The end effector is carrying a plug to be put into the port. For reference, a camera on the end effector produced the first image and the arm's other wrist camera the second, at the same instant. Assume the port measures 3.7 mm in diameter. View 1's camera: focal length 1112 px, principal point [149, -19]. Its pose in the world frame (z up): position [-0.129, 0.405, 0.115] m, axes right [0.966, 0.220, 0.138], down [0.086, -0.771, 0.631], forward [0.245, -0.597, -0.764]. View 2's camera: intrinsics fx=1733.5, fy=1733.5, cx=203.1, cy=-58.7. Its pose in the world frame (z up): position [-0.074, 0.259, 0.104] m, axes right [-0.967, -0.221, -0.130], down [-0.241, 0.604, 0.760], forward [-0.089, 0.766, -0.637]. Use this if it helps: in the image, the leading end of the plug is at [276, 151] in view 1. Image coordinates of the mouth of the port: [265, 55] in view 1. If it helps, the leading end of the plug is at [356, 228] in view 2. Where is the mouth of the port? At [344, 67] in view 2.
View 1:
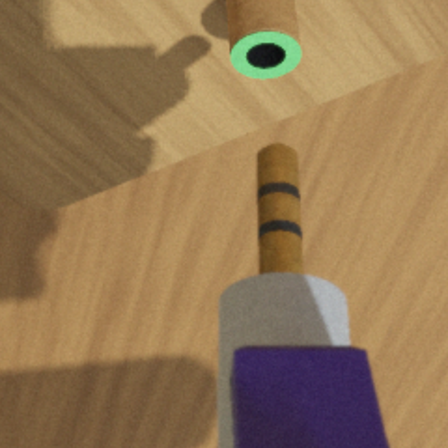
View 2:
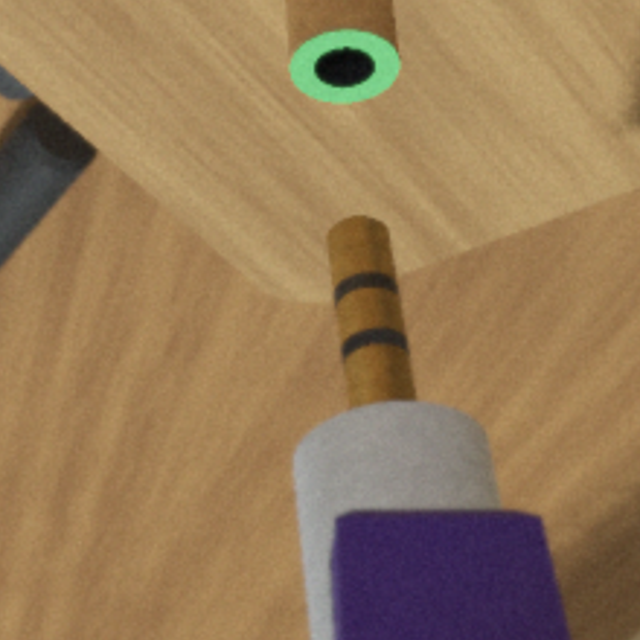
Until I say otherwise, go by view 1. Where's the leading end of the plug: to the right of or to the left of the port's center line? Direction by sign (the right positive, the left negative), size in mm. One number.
0.1
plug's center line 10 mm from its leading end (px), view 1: [280, 257]
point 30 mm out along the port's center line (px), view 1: [297, 363]
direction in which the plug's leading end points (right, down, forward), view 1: [0.05, -0.73, 0.68]
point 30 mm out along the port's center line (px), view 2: [383, 545]
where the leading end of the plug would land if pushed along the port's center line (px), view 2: [344, 73]
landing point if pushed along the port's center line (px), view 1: [266, 51]
